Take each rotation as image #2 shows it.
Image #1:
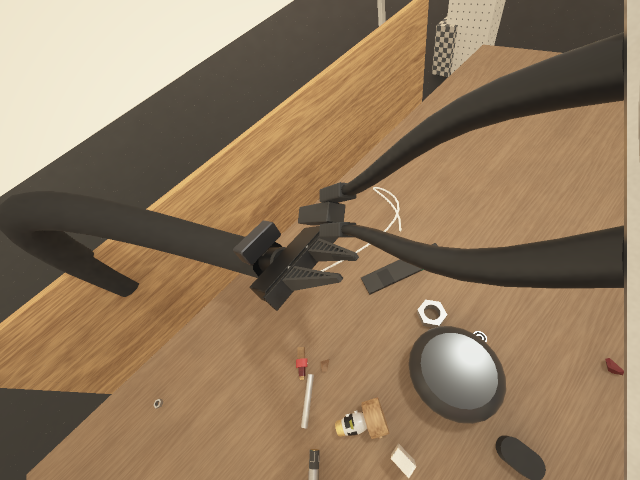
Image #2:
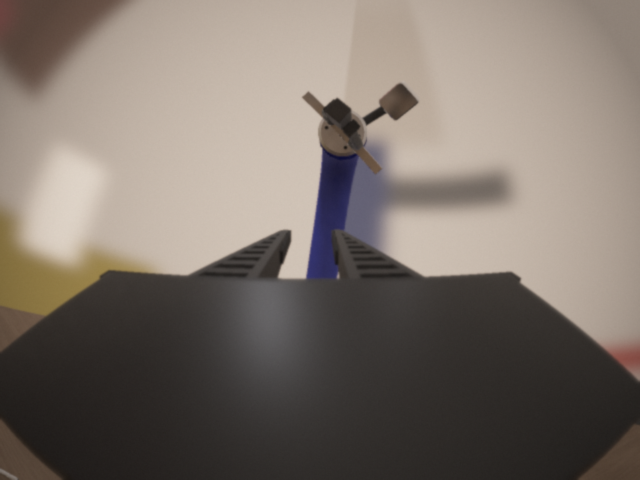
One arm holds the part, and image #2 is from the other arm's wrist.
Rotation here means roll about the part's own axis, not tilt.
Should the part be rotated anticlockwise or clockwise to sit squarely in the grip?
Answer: clockwise
